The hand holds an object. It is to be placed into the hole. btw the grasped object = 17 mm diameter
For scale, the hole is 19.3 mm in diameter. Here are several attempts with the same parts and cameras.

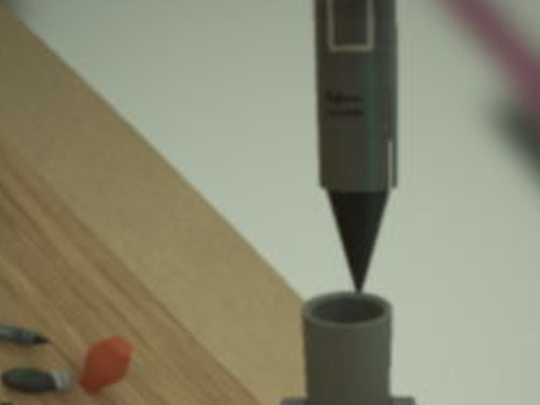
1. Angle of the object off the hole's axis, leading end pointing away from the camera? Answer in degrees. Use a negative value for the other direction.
-1
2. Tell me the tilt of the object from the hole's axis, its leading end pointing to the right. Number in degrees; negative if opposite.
0
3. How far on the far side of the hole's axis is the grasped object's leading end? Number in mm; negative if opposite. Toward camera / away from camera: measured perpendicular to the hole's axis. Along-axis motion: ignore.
-12.6
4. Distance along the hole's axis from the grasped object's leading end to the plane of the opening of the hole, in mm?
9.4 mm

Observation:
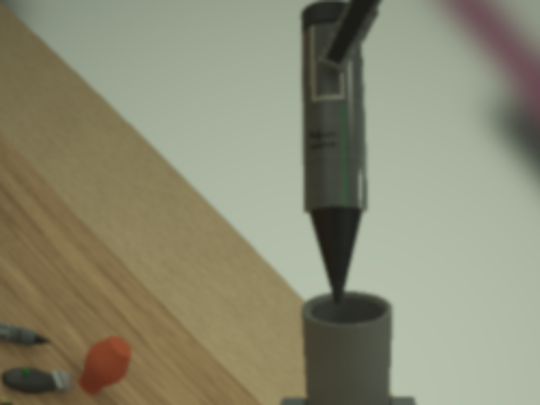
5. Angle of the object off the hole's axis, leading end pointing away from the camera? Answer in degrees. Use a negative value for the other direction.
-20
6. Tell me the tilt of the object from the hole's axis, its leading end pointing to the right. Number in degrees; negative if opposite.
0
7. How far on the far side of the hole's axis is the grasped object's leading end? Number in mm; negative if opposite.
1.8
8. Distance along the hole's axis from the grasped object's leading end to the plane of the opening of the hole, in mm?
0.4 mm

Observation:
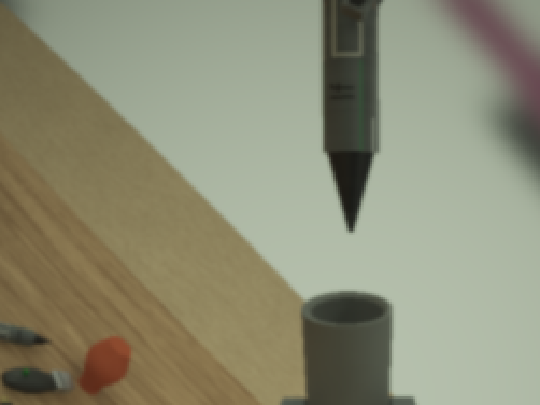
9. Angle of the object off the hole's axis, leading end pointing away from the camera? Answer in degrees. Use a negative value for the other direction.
-10
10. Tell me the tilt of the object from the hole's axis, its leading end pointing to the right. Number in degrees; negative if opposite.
-1
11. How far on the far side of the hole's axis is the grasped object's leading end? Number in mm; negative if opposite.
30.0
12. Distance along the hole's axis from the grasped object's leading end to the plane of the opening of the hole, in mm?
12.6 mm

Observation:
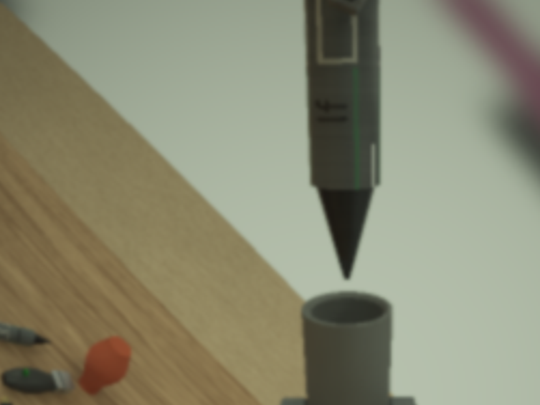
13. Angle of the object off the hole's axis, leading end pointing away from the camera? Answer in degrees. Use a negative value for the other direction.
0
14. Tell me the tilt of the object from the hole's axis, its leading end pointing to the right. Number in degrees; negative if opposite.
0
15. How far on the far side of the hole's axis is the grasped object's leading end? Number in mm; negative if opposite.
0.0
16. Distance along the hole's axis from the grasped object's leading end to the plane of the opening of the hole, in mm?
7.9 mm
